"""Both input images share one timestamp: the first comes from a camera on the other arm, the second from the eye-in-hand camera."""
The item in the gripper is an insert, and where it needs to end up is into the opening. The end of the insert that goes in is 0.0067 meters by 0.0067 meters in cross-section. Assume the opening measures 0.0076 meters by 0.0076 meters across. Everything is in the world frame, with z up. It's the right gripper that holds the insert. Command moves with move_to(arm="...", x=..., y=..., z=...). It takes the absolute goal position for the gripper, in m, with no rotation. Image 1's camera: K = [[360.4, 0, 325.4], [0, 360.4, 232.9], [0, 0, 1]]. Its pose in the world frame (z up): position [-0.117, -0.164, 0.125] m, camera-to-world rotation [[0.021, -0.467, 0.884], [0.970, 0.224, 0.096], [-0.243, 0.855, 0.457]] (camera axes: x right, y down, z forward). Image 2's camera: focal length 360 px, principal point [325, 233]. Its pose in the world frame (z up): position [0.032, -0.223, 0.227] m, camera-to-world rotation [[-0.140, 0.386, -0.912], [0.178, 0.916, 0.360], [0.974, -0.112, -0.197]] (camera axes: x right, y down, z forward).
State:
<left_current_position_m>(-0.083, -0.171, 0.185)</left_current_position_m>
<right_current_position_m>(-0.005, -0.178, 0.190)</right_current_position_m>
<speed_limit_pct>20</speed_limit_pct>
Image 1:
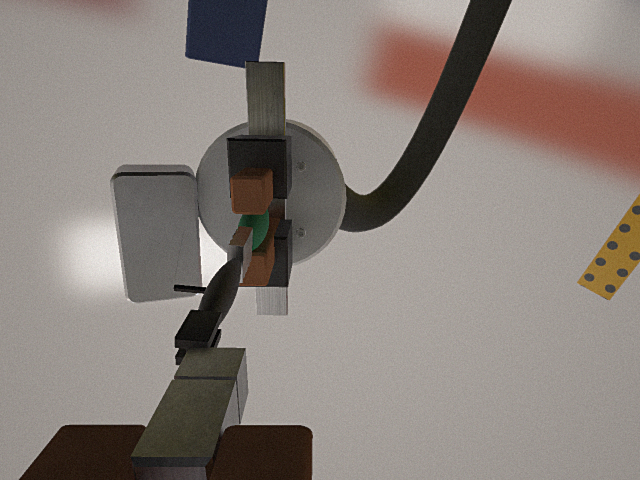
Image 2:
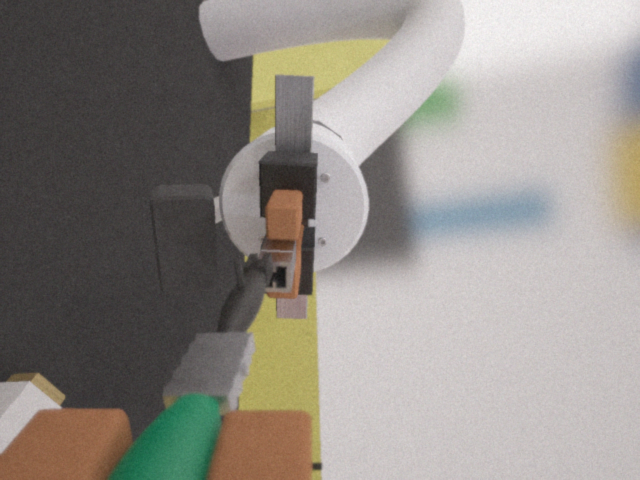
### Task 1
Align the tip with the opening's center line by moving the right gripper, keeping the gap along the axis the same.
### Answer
move_to(arm="right", x=-0.005, y=-0.172, z=0.192)
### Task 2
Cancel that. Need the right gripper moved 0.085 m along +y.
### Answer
move_to(arm="right", x=-0.005, y=-0.093, z=0.190)
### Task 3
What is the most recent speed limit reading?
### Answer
20%
